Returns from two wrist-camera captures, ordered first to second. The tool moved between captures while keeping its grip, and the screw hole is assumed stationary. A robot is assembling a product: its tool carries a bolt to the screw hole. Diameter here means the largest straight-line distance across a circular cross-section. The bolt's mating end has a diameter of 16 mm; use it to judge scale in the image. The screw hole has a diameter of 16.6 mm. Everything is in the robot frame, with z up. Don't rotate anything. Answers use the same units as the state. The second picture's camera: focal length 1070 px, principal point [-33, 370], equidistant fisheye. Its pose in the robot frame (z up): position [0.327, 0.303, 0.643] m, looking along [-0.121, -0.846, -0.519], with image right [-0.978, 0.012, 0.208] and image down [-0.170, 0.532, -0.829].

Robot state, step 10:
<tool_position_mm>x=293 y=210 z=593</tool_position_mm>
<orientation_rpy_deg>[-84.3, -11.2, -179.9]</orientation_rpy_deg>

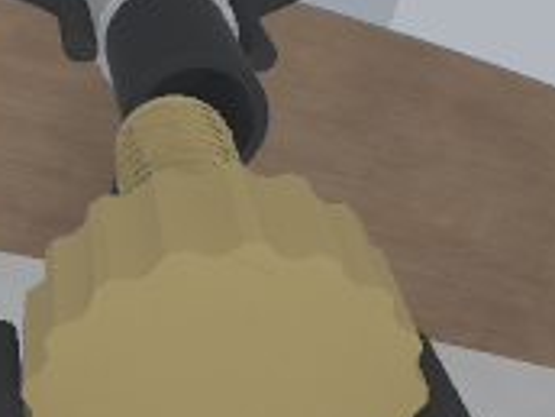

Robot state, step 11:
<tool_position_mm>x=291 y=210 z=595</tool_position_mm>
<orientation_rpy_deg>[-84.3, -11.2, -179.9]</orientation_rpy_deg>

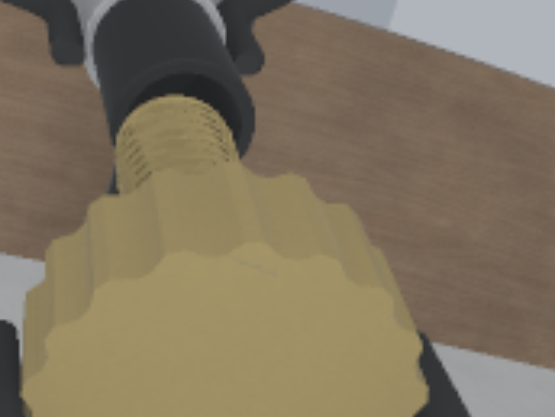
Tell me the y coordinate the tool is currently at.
210
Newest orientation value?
[-84.3, -11.2, -179.9]
